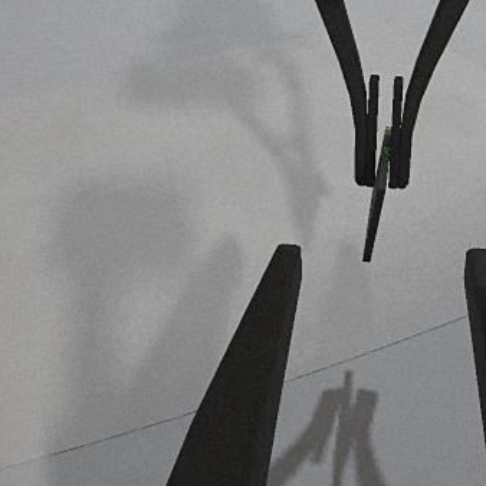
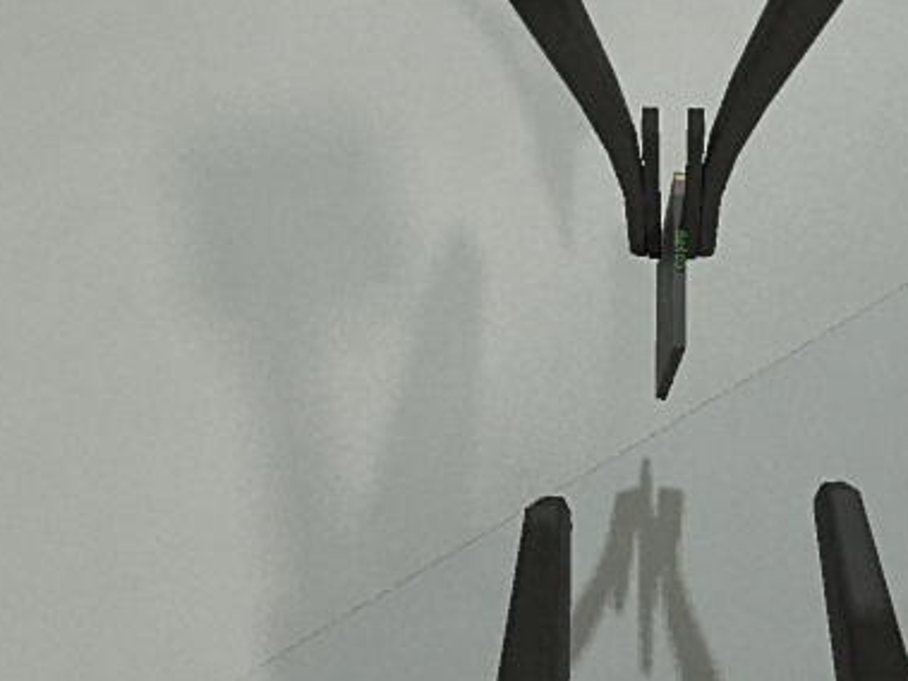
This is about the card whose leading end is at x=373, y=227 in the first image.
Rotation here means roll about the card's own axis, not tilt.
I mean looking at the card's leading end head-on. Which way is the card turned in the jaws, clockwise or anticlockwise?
Clockwise

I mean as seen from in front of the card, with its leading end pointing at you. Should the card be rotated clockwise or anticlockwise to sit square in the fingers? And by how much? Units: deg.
Anticlockwise, 8°

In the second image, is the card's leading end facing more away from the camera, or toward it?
Toward
